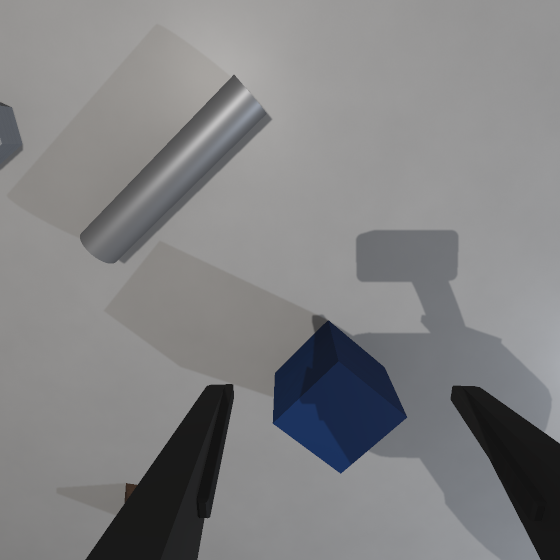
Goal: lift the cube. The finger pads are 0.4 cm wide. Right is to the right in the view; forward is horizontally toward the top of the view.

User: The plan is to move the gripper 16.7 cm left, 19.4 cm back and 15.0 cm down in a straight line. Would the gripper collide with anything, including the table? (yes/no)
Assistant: no
